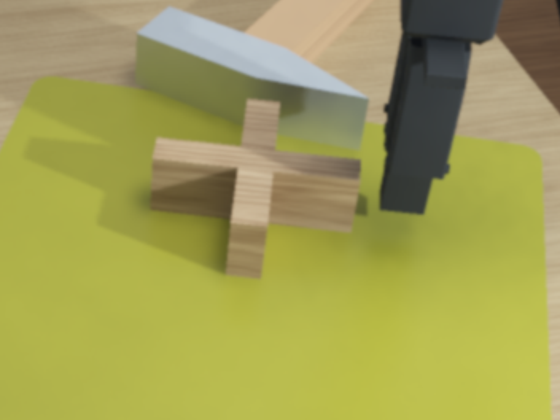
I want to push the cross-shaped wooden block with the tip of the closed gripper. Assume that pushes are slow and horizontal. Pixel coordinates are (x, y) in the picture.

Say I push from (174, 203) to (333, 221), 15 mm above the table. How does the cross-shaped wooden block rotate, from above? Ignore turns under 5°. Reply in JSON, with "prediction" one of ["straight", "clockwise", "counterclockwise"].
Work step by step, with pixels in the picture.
In the picture, it goes mostly right.
The center of mass is at (253, 185).
The push's line passes below the center of mass.
Pushing right, below the center of mass, turns it counterclockwise.
Answer: {"prediction": "counterclockwise"}
